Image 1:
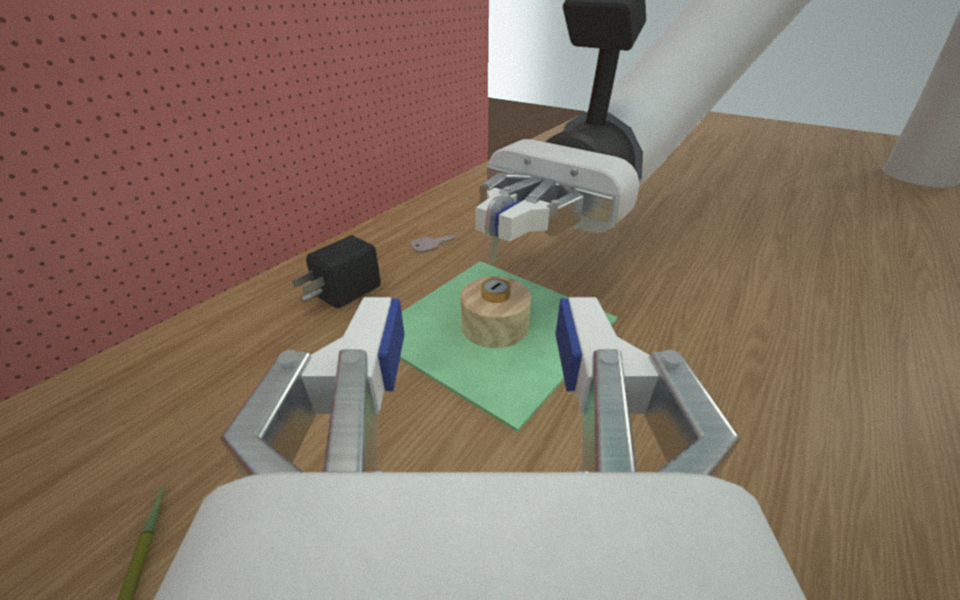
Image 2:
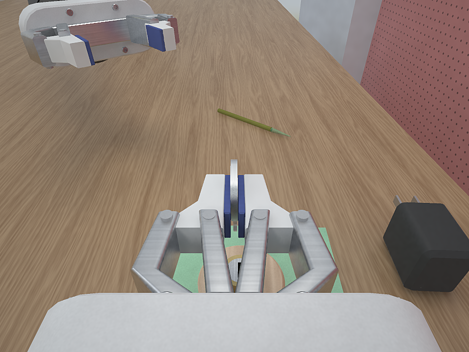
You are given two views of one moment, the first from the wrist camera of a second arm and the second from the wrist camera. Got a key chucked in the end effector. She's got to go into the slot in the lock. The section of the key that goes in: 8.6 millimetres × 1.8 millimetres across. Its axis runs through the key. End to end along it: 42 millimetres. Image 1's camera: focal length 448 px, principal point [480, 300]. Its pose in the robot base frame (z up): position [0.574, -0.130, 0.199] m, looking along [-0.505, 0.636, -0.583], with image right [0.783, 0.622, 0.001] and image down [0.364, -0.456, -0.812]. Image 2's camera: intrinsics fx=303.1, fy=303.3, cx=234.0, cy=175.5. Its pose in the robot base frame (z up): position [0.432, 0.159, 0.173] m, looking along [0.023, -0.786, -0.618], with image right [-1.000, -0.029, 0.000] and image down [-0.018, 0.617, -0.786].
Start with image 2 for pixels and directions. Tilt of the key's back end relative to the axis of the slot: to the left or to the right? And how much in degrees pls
1° left
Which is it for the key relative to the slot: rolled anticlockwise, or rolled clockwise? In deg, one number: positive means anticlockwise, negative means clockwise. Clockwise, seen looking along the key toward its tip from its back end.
2
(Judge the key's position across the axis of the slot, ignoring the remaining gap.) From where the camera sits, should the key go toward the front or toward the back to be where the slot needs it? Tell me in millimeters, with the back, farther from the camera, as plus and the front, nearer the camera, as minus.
-9 mm
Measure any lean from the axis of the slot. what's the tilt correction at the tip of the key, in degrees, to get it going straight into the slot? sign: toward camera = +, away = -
+10°
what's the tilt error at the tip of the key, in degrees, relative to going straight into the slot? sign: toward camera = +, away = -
-10°
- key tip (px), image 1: [491, 265]
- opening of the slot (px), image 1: [495, 286]
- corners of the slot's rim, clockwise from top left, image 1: [490, 288], [498, 282], [501, 283], [493, 290]
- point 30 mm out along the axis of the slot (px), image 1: [497, 245]
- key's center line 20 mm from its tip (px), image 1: [496, 233]
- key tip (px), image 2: [235, 229]
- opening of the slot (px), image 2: [240, 269]
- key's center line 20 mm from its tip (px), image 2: [234, 205]
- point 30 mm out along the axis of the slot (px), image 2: [241, 230]
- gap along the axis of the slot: 21 mm
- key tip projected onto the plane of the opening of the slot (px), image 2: [235, 255]
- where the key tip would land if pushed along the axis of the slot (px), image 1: [491, 293]
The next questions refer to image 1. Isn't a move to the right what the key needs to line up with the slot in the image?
Yes
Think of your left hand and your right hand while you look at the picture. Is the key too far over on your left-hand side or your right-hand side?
It's too far over on the left-hand side.
